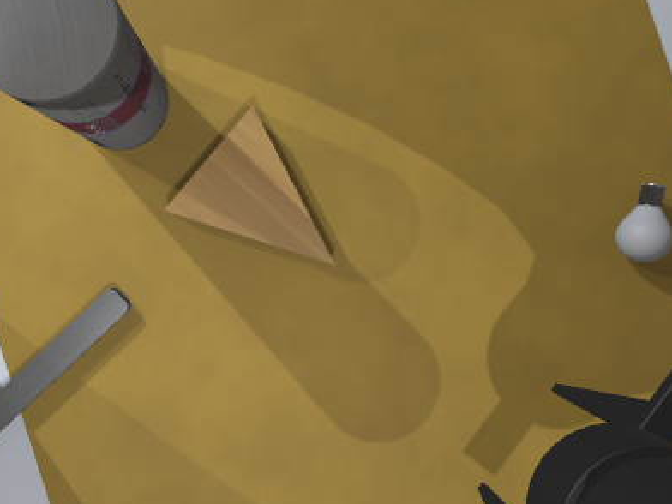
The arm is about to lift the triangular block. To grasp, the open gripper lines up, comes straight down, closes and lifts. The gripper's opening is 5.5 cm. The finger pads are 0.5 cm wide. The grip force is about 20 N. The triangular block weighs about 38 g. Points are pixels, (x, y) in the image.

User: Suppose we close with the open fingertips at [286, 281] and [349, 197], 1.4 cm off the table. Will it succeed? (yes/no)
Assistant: yes
